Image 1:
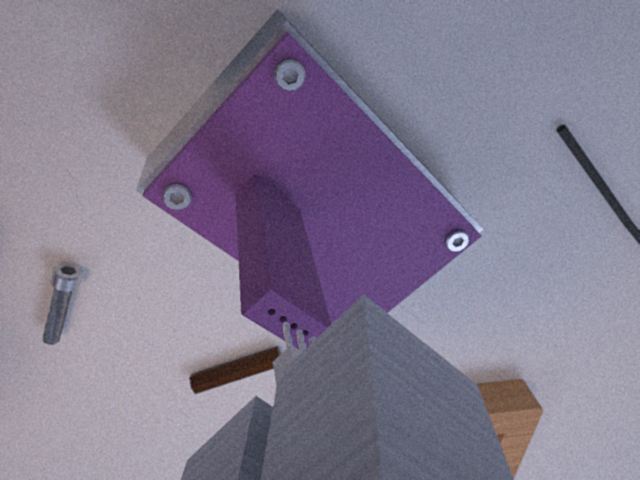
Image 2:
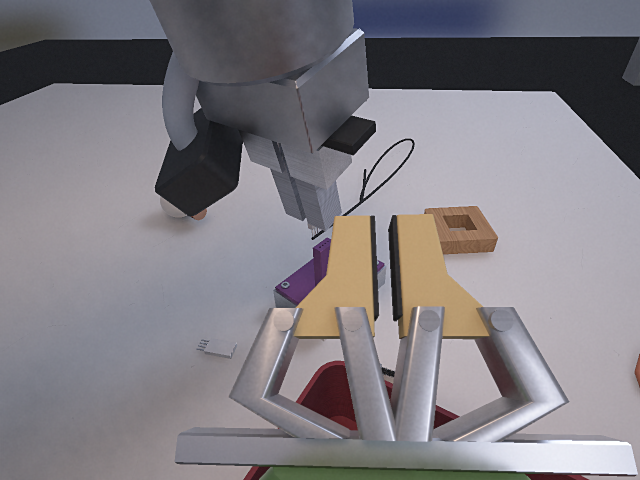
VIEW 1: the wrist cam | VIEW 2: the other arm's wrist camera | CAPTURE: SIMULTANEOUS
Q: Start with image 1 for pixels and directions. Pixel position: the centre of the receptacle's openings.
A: [288, 322]
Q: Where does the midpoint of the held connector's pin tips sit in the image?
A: [305, 335]
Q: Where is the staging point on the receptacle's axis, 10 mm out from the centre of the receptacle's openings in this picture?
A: [296, 368]
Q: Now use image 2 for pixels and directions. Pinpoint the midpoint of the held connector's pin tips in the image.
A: [316, 233]
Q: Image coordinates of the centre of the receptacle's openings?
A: [323, 244]
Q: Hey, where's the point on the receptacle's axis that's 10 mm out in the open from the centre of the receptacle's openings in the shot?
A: [323, 232]
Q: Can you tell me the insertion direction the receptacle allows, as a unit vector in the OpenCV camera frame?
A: [0.04, 0.78, 0.62]
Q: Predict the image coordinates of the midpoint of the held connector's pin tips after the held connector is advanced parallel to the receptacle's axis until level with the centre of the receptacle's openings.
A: [317, 243]
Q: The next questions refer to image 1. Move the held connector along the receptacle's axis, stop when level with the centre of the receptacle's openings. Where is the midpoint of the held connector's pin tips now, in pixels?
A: [298, 300]
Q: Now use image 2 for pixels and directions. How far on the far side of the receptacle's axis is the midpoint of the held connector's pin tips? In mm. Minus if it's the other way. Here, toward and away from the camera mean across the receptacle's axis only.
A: 1.6
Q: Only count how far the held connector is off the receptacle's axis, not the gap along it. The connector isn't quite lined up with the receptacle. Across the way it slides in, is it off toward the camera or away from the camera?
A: away
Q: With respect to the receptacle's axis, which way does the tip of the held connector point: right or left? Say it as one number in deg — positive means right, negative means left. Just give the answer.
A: 2
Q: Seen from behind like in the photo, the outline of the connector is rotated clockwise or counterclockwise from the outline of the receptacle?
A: counterclockwise
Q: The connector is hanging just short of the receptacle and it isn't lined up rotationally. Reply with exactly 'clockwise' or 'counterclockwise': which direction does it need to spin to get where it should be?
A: clockwise
